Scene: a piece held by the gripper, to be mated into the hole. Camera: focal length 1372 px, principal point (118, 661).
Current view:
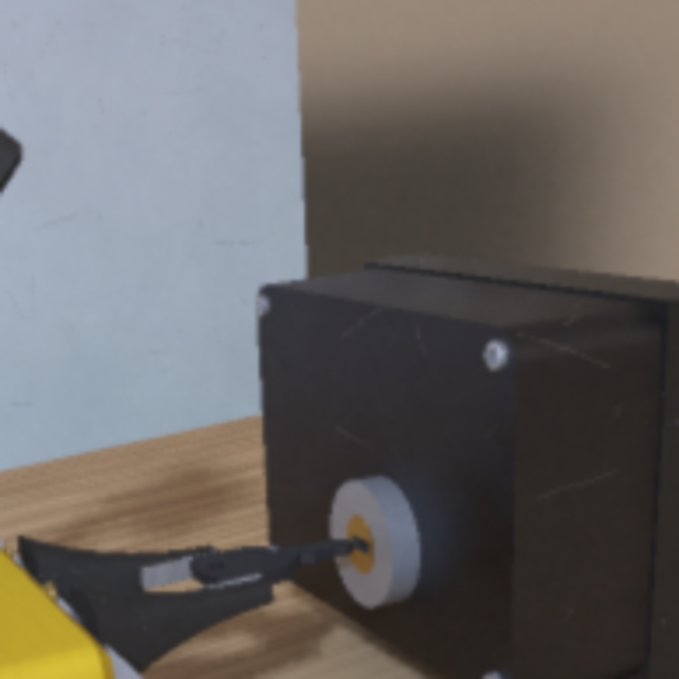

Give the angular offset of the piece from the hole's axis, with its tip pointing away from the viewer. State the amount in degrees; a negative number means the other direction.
0
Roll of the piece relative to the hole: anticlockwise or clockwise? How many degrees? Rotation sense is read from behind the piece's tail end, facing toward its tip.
Hard to tell from this view: somewhere between 10 degrees clockwise and 38 degrees anticlockwise. I'd look again from closer, or from another side.
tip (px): (351, 545)
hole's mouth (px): (360, 544)
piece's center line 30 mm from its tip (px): (233, 570)
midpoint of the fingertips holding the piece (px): (242, 572)
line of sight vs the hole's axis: 63 degrees
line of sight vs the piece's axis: 64 degrees
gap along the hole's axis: 2.3 mm
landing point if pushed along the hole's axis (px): (360, 544)
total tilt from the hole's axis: 0 degrees
